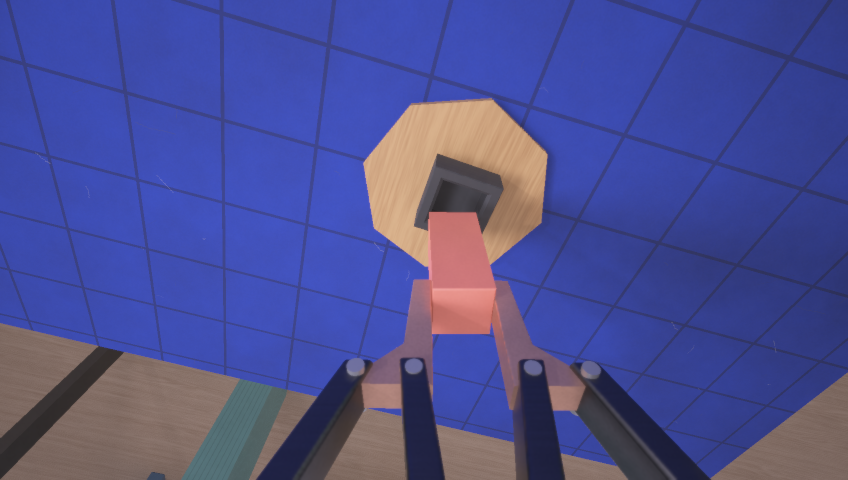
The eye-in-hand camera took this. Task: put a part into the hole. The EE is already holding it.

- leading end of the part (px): (451, 231)
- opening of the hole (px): (457, 208)
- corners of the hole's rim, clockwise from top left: (443, 181), (487, 196), (470, 234), (428, 220)
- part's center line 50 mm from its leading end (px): (461, 308)
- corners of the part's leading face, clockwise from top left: (428, 211), (475, 211), (472, 250), (428, 250)
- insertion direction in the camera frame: [0.07, -0.51, 0.86]
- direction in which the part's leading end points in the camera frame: [-0.01, -0.54, 0.84]
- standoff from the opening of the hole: 10.9 mm
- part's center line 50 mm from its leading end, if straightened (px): (449, 305)
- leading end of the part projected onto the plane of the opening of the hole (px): (451, 220)

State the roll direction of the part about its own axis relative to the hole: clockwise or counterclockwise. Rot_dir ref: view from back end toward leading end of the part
counterclockwise

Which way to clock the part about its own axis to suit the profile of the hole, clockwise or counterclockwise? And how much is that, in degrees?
clockwise, 17 degrees

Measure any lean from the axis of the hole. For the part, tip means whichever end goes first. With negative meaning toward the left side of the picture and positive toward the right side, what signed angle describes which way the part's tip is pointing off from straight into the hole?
-5°

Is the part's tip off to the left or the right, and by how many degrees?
The left, 5°

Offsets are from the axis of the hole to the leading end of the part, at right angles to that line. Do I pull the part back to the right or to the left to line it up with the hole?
right

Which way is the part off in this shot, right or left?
It's off to the left.

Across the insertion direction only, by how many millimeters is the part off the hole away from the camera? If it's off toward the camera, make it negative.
+6.2 mm

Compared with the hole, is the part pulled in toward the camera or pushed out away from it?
Pushed out

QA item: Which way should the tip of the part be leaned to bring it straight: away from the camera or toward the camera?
The tip should be leaned 2° away from the camera.
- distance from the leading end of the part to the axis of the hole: 6.7 mm
